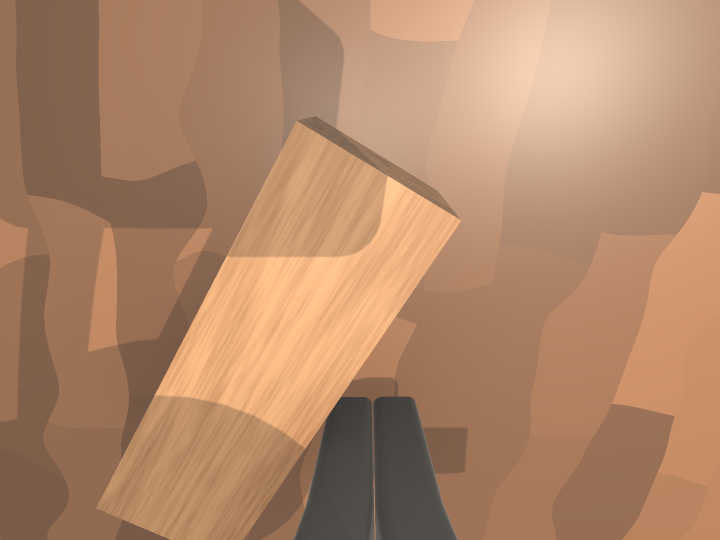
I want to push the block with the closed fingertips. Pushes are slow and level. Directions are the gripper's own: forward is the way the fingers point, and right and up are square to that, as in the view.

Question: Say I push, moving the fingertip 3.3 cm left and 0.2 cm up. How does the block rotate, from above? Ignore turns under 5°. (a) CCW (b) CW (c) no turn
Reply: b
